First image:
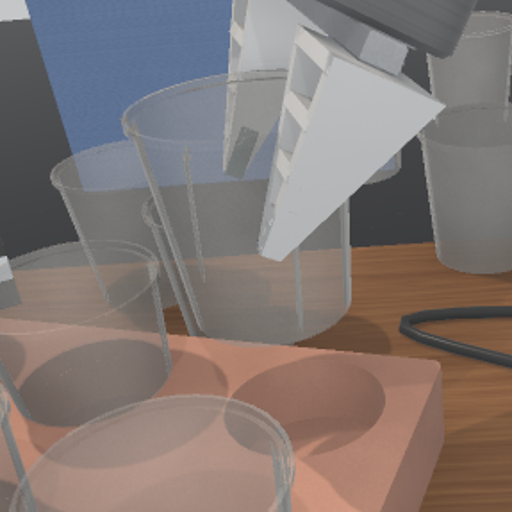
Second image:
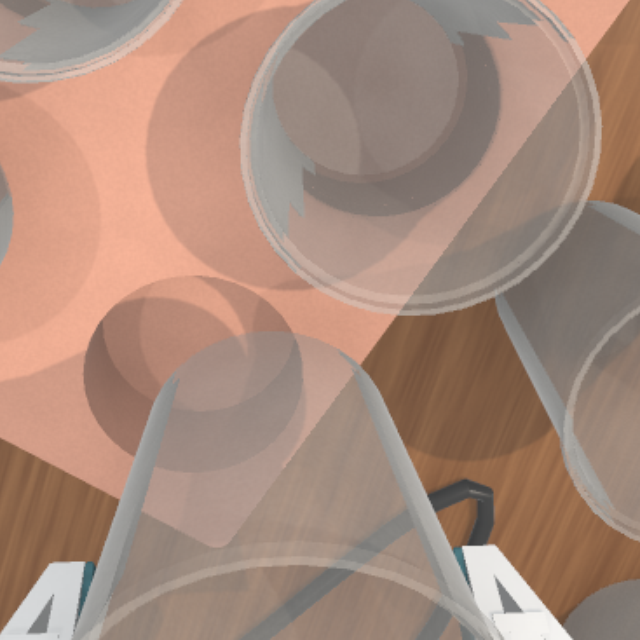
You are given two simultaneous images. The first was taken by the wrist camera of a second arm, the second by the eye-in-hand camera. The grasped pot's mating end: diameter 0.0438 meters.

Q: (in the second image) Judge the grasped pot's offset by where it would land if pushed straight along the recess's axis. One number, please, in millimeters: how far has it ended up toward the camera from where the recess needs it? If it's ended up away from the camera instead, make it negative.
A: +3 mm
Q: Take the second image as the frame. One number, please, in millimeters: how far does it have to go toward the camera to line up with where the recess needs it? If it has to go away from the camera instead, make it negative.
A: -3 mm
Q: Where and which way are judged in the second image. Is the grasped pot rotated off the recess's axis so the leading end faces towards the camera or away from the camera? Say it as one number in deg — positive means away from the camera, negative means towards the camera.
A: 0
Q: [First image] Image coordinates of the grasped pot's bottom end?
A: x=274, y=304
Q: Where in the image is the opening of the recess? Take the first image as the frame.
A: x=304, y=404
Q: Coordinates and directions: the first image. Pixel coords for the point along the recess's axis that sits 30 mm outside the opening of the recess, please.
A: x=289, y=313
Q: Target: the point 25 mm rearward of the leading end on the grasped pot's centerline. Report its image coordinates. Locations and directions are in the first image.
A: x=259, y=222
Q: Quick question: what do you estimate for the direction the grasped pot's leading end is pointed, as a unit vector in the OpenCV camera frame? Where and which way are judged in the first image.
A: [0.08, 0.80, 0.59]
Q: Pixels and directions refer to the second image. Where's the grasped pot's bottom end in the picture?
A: x=268, y=442
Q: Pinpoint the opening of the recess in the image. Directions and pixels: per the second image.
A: x=193, y=377
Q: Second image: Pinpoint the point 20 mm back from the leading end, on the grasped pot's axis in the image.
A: x=272, y=525
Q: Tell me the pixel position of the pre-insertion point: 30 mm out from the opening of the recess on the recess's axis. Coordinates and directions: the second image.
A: x=182, y=472
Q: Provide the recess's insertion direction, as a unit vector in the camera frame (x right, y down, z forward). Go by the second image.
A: [-0.04, -0.22, 0.97]
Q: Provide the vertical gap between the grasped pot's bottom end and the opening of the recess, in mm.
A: 25
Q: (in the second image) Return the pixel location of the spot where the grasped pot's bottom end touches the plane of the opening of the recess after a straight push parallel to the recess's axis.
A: x=265, y=367
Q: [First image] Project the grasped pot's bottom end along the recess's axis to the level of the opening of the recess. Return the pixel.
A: x=287, y=378
